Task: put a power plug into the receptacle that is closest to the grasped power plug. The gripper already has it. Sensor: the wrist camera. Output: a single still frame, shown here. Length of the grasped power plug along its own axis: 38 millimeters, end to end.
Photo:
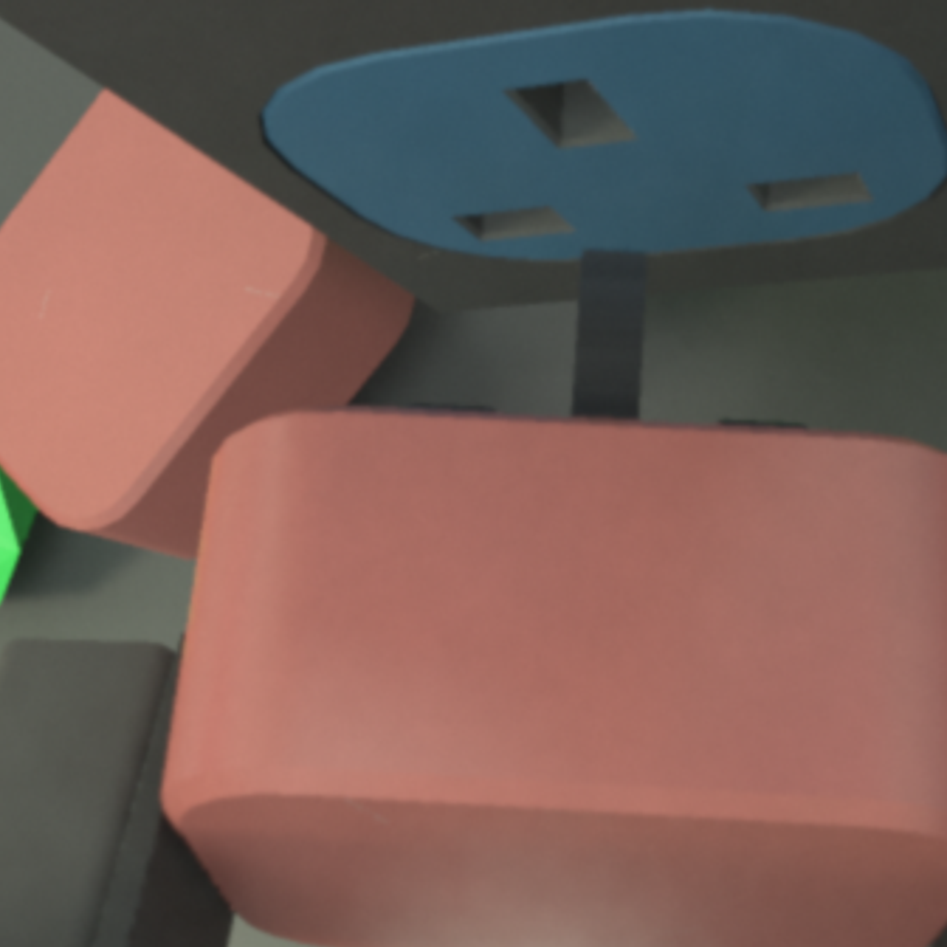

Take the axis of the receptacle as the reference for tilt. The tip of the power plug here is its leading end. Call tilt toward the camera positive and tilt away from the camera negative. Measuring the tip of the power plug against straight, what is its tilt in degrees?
-18°
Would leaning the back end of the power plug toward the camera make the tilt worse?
Yes
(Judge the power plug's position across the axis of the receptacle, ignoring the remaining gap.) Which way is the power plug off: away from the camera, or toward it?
away
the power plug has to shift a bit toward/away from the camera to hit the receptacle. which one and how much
toward, 2.7 mm
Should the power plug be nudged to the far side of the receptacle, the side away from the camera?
No
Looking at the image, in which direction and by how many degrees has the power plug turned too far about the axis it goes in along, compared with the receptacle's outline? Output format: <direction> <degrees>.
clockwise 20
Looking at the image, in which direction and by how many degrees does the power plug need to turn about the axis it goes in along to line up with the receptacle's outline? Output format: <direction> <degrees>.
counterclockwise 20
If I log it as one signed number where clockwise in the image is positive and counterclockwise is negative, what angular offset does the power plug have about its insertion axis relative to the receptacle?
20°
